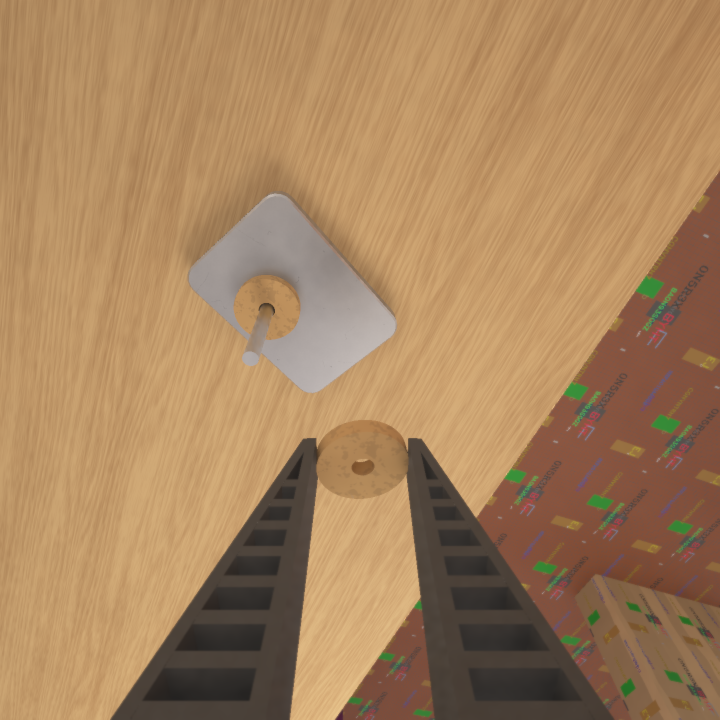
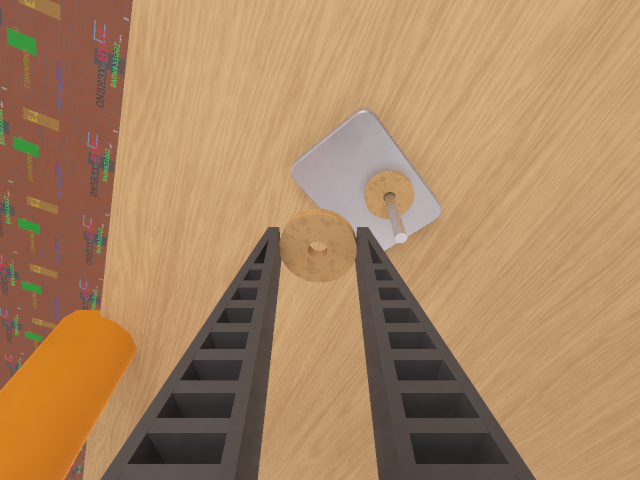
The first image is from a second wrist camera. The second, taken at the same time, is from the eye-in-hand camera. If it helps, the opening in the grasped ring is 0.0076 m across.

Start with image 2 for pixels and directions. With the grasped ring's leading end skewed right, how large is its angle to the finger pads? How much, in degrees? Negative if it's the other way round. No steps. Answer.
5.0
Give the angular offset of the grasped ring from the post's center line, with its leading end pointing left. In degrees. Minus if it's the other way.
-1.8
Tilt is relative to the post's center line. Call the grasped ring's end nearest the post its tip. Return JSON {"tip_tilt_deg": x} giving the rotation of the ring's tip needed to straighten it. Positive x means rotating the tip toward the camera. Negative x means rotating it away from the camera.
{"tip_tilt_deg": 5.5}
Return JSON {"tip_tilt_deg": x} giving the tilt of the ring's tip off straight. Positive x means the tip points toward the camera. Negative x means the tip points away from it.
{"tip_tilt_deg": -5.5}
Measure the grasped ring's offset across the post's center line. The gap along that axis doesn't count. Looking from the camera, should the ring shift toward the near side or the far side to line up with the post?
Far side
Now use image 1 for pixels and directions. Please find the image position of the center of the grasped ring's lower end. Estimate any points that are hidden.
(361, 453)
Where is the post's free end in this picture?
(250, 358)
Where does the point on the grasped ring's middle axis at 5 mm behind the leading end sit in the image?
(362, 464)
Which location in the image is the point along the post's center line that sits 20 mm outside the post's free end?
(241, 386)
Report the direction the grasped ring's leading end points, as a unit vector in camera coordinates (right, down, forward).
[-0.09, -0.55, 0.83]
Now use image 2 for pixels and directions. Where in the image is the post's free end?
(401, 238)
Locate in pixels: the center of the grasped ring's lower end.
(318, 242)
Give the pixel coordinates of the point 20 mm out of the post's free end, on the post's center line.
(407, 260)
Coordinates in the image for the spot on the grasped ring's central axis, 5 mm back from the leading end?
(317, 248)
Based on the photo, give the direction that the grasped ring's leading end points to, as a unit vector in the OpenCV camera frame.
[0.09, -0.47, 0.88]
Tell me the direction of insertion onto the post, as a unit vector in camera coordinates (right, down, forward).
[0.04, -0.54, 0.84]
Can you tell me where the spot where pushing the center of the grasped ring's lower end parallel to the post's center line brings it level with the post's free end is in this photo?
(321, 203)
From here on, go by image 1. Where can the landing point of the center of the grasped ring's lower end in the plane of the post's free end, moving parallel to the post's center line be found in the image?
(358, 397)
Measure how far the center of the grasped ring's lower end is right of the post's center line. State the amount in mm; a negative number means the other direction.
43.1
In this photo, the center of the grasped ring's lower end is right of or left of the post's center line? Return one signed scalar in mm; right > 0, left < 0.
43.1
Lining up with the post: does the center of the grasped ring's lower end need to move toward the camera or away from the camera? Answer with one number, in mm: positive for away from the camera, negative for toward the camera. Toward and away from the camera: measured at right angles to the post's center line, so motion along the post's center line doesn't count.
-12.0
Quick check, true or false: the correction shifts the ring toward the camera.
True
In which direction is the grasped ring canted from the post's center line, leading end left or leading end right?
Left
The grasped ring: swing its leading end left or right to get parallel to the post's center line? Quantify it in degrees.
3.5 degrees right
